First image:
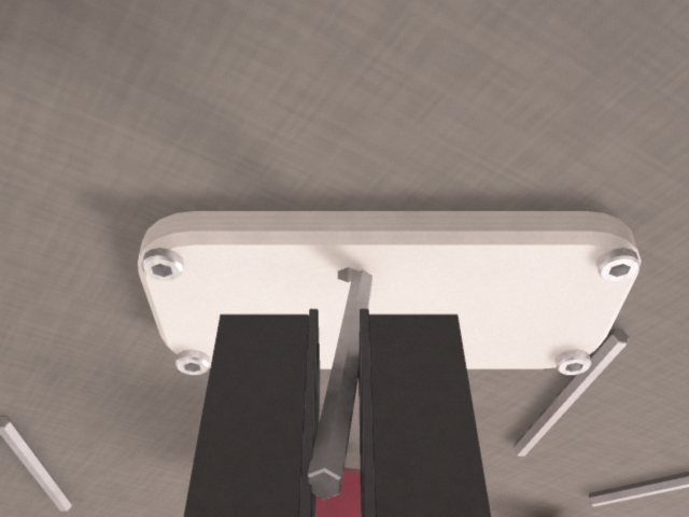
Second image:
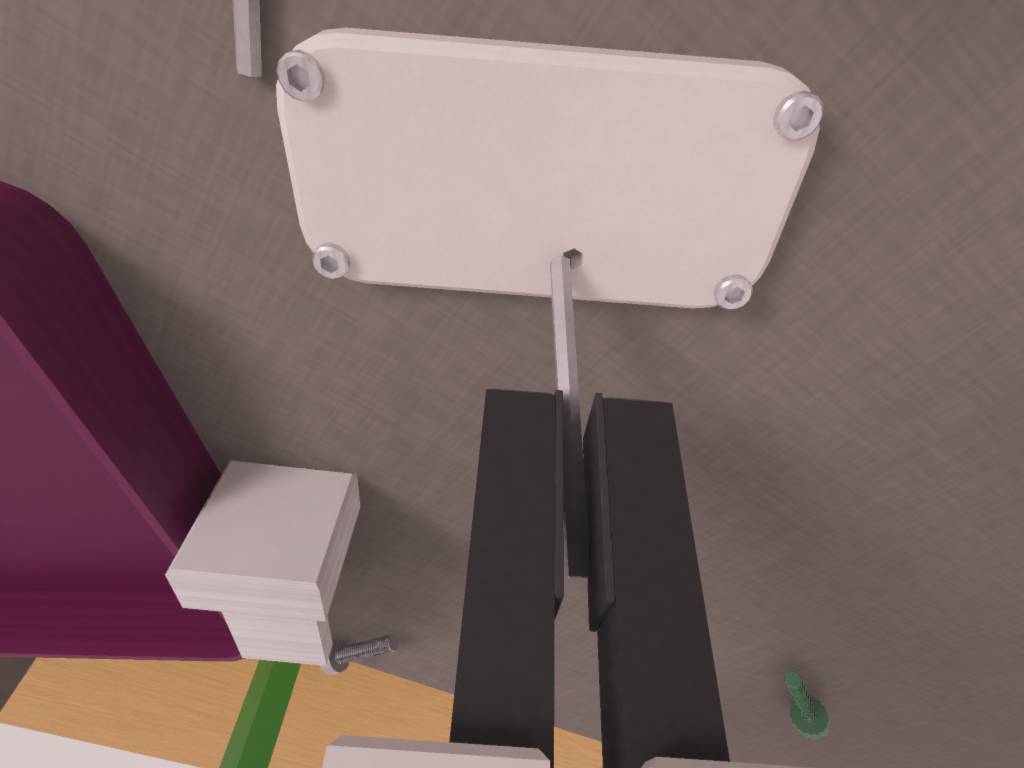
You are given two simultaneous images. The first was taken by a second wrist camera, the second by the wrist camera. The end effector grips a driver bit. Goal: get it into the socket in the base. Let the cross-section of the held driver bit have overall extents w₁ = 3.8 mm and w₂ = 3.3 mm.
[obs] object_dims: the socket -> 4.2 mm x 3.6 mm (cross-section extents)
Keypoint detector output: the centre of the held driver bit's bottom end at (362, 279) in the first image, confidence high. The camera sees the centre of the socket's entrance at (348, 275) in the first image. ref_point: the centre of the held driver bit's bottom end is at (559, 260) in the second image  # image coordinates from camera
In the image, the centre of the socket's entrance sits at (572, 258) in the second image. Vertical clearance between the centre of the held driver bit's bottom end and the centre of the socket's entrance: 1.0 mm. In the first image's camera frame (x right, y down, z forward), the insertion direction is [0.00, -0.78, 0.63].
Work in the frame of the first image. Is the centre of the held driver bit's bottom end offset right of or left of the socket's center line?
right

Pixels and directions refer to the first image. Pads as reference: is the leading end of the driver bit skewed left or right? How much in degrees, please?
right, 5.4 degrees

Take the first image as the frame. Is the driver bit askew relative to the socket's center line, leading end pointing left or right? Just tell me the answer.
right

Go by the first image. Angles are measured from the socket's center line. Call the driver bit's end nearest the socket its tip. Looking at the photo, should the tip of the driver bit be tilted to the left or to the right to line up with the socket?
To the left.

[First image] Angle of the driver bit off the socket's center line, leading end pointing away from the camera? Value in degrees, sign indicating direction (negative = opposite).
30.4

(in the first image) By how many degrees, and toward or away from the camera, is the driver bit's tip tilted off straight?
30.4 degrees, away from the camera.
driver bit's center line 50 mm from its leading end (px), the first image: (327, 466)
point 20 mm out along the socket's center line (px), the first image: (348, 381)
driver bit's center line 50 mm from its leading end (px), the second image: (577, 556)
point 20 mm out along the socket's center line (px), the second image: (578, 322)
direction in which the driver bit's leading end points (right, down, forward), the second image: [-0.03, -0.95, 0.32]
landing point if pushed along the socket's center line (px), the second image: (559, 257)
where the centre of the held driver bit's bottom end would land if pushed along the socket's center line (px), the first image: (362, 275)
